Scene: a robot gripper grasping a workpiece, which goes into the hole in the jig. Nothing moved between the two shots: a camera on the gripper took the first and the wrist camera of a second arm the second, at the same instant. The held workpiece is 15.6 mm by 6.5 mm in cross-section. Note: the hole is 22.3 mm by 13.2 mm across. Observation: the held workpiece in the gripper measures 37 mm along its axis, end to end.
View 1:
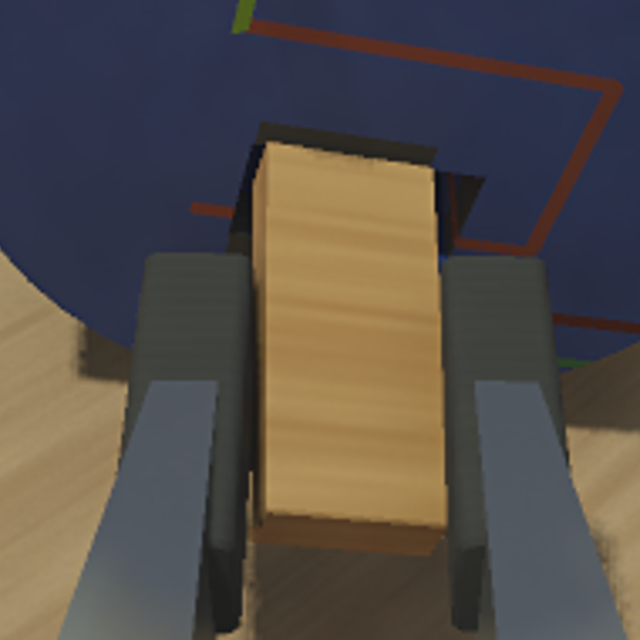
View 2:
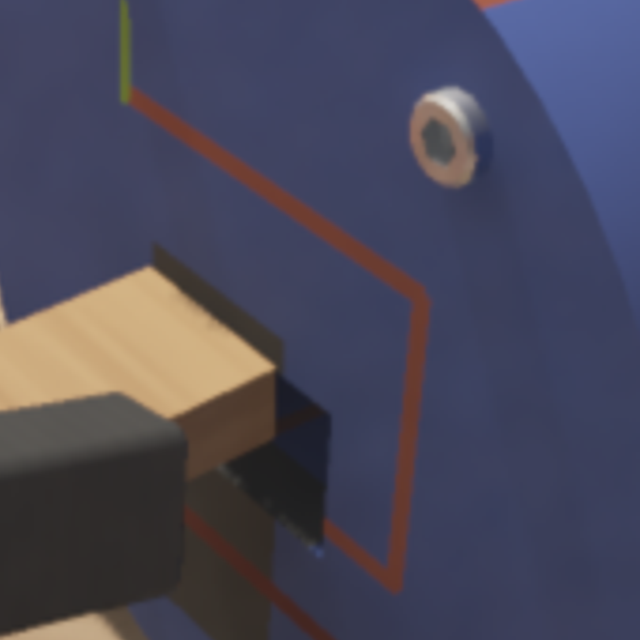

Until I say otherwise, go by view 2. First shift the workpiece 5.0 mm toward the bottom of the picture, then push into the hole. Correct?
No. Tilt the workpiece's rear end 3° toward the top of the picture and 2° toward the viewer, pivoting on its leading end. Then make that move, and push it straight in.
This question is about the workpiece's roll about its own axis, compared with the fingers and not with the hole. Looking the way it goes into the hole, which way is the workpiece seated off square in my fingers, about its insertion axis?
Clockwise
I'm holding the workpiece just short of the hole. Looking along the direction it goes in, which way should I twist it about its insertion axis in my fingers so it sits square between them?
Counterclockwise
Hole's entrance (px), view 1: (355, 206)
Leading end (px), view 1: (342, 174)
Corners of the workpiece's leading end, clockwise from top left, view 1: (267, 139), (432, 165), (413, 206), (253, 182)
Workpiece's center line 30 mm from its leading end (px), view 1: (349, 458)
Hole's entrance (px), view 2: (233, 412)
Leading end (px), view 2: (213, 349)
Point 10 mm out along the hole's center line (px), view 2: (121, 460)
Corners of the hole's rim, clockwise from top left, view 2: (150, 272), (332, 415), (321, 559), (148, 410)
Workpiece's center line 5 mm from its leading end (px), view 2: (157, 374)
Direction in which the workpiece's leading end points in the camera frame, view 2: [0.74, -0.34, 0.57]
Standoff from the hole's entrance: 0.3 mm
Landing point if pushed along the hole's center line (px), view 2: (217, 347)
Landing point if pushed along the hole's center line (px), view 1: (342, 171)
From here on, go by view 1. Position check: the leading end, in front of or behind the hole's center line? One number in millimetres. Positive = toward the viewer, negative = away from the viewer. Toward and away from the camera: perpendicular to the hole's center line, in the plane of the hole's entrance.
+5.0
